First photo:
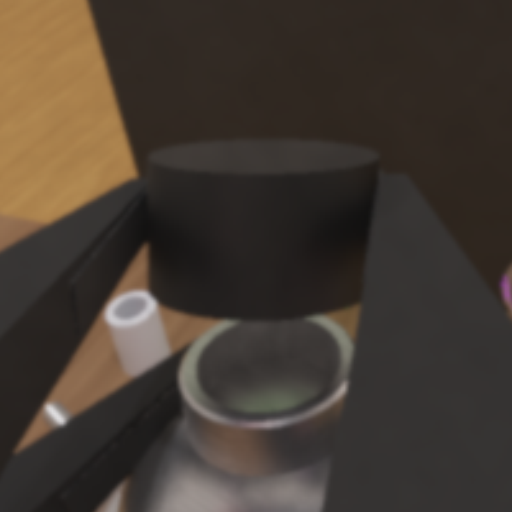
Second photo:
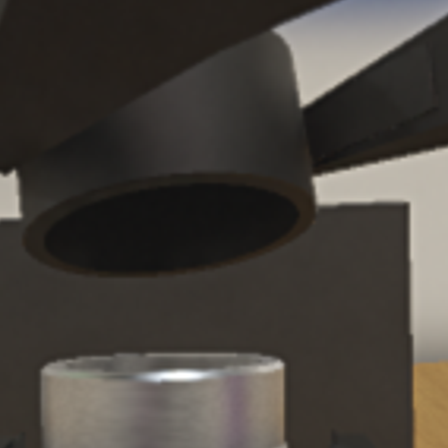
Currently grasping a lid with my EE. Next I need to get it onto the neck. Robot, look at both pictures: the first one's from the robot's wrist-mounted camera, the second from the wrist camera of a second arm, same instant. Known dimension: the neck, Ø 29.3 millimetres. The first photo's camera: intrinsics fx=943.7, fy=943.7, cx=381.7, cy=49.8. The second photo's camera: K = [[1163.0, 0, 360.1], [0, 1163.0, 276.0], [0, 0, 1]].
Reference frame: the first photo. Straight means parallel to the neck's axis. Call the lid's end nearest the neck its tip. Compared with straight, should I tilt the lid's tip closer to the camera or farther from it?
Farther from the camera.
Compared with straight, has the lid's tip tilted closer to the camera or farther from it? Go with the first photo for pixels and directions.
Closer to the camera.
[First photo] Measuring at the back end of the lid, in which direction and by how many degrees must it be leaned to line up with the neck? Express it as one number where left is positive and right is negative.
+5°
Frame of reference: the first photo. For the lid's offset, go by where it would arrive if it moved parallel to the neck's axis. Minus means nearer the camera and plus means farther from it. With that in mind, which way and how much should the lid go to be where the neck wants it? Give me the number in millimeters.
+2.0 mm
